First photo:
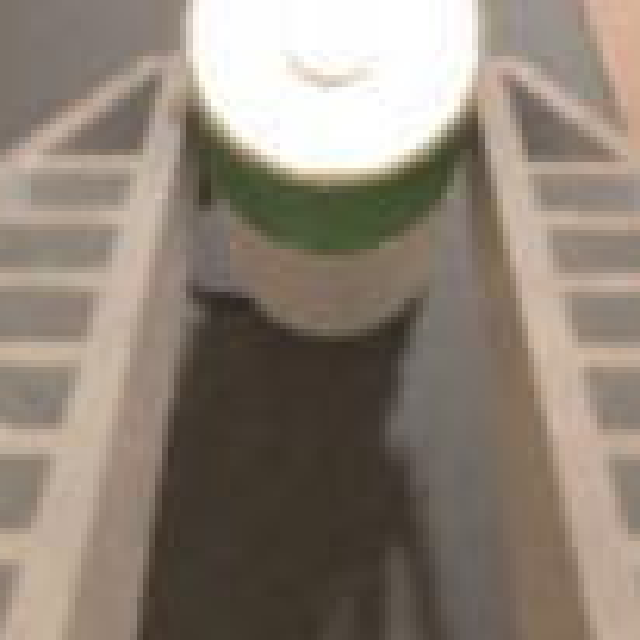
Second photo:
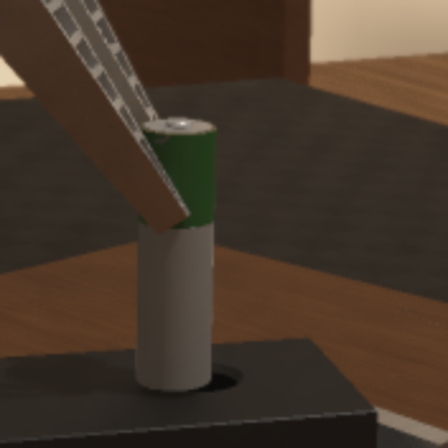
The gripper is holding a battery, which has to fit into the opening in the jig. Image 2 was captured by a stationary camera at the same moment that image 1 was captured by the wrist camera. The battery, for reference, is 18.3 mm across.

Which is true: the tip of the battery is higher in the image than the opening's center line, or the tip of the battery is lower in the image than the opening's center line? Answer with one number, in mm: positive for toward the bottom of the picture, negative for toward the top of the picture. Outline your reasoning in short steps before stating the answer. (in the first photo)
Lower end at [332, 234], opening at [242, 179]
Gap along the axis ≈ 1.7 mm
Pushed straight in, it lands at [332, 237]
Its miss has a component of 57.6 px toward the bottom of the picture
Scale that way ≈ 10.91 px/mm
Offset = 57.6 / 10.91 = 5.3 mm
Answer: 5.3
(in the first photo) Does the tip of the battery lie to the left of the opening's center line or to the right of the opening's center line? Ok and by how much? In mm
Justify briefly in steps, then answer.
Lower end at [332, 234], opening at [242, 179]
Gap along the axis ≈ 1.7 mm
Pushed straight in, it lands at [332, 237]
Its miss has a component of 89.8 px to the right
Scale that way ≈ 11.11 px/mm
Offset = 89.8 / 11.11 = 8.1 mm
Answer: 8.1 mm right
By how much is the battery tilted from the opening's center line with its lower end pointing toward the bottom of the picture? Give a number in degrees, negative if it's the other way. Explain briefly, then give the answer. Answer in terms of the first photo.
Lower end at [332, 234]
50 mm back along its center line: [333, 95]
If it were straight, that would be at [333, 95]
The difference has a component of 0.0 px toward the bottom of the picture
At about 14.73 px/mm, that's 0.0 / 14.73 = 0.0 mm
Its back end leans asin(0.0 / 50) = 0° that way
Answer: 0
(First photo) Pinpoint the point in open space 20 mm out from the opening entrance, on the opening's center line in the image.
[233, 128]
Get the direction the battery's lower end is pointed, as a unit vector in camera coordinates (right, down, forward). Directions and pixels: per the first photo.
[-0.01, 0.25, 0.97]
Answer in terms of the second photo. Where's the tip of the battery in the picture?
[173, 380]
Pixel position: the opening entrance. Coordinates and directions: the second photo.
[197, 376]
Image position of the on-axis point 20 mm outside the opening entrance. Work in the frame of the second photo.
[198, 301]
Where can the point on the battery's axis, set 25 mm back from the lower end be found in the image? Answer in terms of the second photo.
[175, 284]
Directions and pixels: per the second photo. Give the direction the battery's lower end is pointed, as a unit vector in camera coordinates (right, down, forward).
[-0.06, 0.97, 0.22]
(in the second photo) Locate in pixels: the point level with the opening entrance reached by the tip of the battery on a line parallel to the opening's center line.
[173, 386]
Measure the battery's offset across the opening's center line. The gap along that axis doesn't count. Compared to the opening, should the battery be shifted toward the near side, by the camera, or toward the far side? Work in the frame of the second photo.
Toward the far side, 7.7 mm.
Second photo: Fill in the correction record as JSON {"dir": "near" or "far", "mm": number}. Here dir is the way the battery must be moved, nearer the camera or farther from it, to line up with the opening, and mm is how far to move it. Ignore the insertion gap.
{"dir": "far", "mm": 7.7}
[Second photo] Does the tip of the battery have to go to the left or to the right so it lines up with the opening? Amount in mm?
5.9 mm right
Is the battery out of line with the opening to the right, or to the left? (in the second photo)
left
